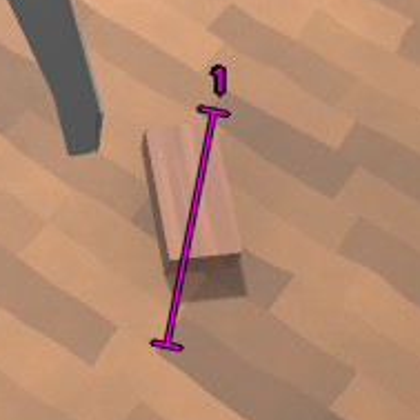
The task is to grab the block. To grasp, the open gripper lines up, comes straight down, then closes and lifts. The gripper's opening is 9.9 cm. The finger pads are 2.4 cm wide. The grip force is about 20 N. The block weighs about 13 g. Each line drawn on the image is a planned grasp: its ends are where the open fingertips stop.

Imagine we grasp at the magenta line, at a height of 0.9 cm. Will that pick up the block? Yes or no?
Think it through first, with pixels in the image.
Open fingertips: [166, 345] and [213, 111]
Way in: clear.
The fingers overlap it by 0.5 cm from their tips.
Width at the pads: 6.0 cm
Once gripped, the pads press on it head-on.
Weight: about 13 g
Center of mass: [189, 197], 0.2 cm horizontally from the middle of where it's gripped
The pads can hold that.
Answer: Yes
